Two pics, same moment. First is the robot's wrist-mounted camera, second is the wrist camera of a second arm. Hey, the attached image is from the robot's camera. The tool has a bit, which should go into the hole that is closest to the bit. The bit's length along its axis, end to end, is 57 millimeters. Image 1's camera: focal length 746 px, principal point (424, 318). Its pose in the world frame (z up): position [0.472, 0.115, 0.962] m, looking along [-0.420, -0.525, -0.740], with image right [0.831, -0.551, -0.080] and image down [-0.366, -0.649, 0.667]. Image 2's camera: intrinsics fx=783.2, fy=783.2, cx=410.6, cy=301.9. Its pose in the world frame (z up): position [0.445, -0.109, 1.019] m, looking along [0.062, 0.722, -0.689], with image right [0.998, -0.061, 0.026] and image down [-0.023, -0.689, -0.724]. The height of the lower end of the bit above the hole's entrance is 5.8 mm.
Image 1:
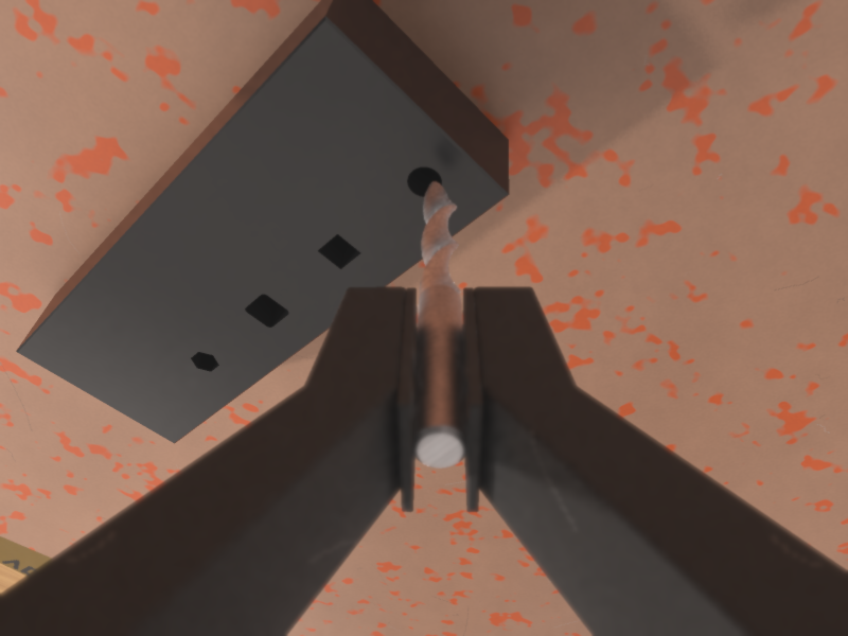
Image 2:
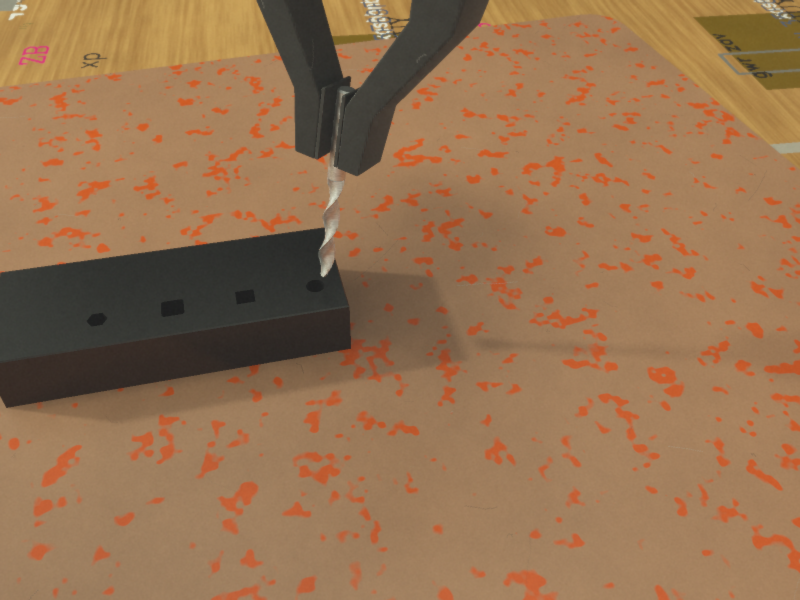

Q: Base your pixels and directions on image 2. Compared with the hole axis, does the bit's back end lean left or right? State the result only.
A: right
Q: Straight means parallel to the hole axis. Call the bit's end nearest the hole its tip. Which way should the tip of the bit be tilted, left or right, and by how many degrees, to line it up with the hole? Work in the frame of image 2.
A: Right, 9 degrees
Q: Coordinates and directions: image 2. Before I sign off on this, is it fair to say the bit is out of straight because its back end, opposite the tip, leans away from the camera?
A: Yes
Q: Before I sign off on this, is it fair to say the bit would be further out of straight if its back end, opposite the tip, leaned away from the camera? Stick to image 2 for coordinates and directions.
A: Yes
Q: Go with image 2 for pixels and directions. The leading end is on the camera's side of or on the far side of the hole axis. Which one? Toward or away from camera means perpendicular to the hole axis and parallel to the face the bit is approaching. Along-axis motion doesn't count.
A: camera's side
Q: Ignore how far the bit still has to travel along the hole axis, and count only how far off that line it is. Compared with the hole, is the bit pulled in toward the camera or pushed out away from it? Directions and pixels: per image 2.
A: Pulled in
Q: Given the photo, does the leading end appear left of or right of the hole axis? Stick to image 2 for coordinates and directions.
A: right
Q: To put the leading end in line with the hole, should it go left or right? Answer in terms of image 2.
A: left
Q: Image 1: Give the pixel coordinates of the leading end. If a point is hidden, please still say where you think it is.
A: (439, 195)
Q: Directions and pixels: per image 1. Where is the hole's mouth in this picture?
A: (424, 182)
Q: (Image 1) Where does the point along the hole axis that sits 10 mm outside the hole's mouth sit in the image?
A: (419, 217)
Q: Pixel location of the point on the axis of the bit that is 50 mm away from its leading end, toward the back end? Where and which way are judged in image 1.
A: (439, 401)
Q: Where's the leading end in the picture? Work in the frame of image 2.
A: (324, 272)
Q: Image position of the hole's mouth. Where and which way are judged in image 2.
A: (315, 285)
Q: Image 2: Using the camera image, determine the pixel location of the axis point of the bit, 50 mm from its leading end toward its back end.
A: (344, 114)
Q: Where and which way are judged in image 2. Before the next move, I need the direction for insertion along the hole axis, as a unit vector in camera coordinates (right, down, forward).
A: [-0.03, 0.72, 0.69]
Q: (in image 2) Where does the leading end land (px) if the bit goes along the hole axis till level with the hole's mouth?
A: (325, 286)
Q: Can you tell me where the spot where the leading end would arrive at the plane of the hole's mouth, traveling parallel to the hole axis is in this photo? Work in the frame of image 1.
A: (442, 175)
